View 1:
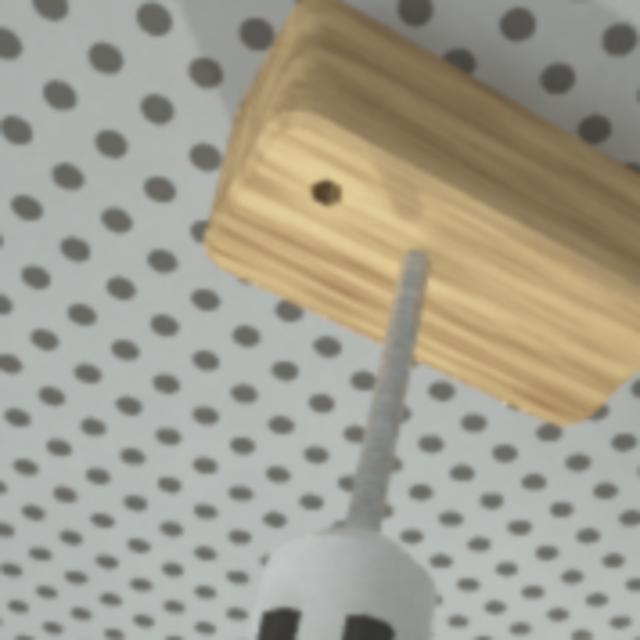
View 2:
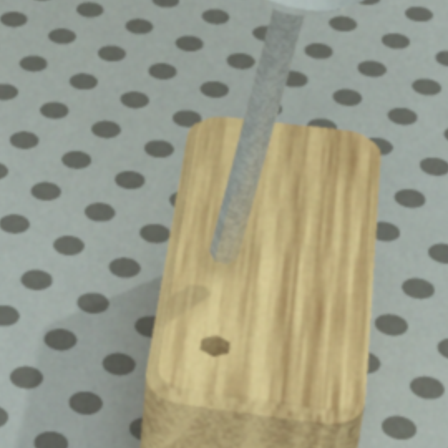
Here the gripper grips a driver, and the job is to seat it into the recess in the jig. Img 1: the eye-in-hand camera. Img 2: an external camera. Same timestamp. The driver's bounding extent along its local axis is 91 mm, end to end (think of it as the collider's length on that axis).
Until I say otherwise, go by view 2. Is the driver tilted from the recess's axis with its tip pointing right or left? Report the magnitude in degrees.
Left, 6.7°
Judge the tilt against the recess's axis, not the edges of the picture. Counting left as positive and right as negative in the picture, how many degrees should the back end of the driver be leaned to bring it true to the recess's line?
6.7°
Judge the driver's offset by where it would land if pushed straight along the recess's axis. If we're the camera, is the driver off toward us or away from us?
away from us
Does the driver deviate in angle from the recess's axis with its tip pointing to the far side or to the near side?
Far side
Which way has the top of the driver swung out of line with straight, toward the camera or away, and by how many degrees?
Toward the camera, 2.4°
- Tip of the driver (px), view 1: (416, 259)
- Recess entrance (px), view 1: (326, 193)
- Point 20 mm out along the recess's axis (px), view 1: (305, 326)
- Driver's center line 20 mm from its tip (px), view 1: (386, 408)
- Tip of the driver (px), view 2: (223, 255)
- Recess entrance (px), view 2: (215, 345)
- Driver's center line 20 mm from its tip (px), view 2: (260, 115)
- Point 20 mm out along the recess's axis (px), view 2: (230, 198)
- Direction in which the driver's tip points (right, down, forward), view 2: [-0.07, 0.75, 0.66]
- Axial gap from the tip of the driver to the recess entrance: 3.6 mm
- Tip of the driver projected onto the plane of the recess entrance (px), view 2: (220, 281)
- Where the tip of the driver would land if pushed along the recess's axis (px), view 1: (418, 236)
